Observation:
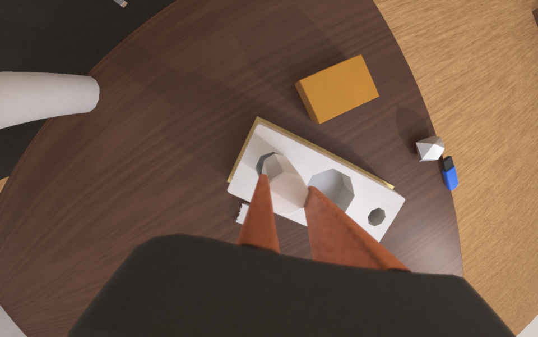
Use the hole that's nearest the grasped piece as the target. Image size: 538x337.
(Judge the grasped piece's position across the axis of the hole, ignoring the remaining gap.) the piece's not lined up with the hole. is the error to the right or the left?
to the right

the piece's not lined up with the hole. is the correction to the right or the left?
to the left

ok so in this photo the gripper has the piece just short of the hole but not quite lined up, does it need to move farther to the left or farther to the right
farther to the left

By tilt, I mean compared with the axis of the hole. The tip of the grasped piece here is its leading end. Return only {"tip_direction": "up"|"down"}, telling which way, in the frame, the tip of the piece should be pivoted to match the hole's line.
{"tip_direction": "up"}

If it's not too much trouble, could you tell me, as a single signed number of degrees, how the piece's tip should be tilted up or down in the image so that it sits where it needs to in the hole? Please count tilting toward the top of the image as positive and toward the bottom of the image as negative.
+3°

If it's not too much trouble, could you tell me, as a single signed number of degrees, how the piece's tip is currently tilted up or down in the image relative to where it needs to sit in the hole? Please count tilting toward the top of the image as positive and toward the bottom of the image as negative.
-3°

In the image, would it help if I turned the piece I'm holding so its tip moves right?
Yes

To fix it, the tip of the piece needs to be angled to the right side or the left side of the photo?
It needs to be angled to the right side.
